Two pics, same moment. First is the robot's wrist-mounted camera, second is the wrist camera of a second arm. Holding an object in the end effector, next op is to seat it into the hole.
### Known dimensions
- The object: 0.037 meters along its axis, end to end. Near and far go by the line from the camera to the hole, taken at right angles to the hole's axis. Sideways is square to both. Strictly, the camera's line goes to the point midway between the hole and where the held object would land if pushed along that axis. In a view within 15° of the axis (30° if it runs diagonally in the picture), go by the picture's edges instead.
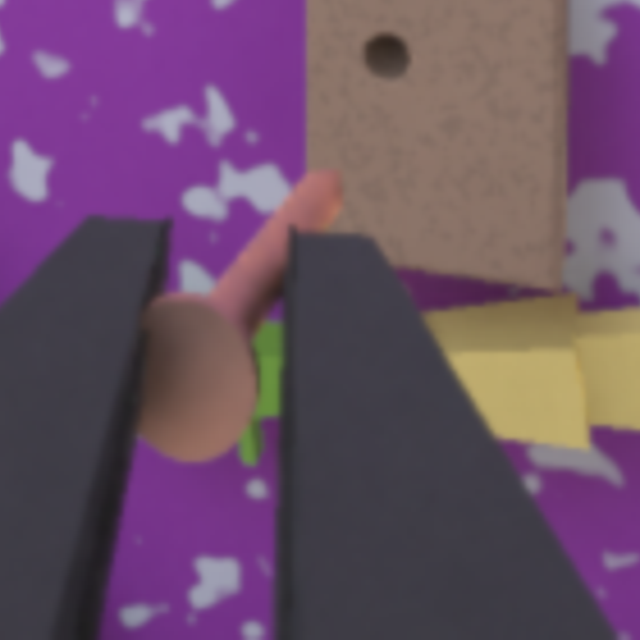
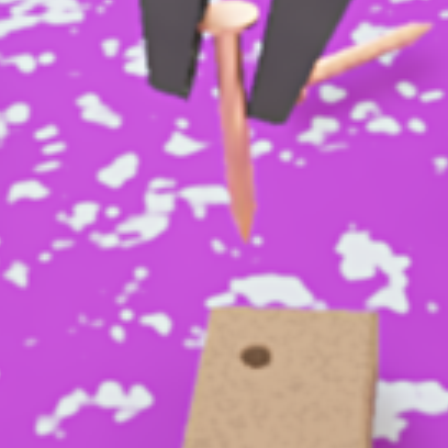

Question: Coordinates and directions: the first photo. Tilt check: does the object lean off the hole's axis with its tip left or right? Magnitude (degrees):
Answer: 5 degrees right
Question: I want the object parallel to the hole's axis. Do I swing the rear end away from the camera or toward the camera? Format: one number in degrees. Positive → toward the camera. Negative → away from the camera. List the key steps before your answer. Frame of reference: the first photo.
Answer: If it were straight, the object would be seen about 30° from end-on
It's seen about 23° from end-on
Its rear end leans 30 - 23 = 7° toward the camera, so its tip points away from the camera
So: -7
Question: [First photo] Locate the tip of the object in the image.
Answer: [337, 171]
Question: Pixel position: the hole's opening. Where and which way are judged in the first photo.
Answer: [386, 58]
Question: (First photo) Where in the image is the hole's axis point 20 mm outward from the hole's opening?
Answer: [347, 145]
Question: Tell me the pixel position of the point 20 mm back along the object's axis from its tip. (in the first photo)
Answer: [270, 263]
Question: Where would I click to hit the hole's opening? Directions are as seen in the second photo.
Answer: [256, 356]
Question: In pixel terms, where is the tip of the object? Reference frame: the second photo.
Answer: [246, 243]
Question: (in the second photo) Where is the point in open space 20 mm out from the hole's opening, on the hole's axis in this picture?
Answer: [247, 265]
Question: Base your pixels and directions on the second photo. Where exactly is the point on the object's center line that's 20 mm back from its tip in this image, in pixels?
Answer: [235, 125]
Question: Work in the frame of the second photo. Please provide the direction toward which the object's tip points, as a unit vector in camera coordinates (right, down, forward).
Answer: [0.05, 0.79, 0.62]
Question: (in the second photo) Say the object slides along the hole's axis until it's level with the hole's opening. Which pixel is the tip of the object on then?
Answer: [257, 356]
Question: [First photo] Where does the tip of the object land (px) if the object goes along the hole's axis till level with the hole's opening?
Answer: [388, 59]
